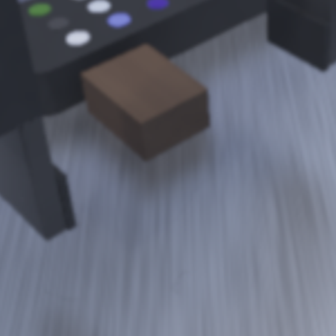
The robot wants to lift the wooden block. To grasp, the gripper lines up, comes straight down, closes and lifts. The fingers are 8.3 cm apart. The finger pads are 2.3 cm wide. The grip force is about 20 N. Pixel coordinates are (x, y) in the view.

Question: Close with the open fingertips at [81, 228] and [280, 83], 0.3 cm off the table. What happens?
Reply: It's held firmly, and lifts cleanly.
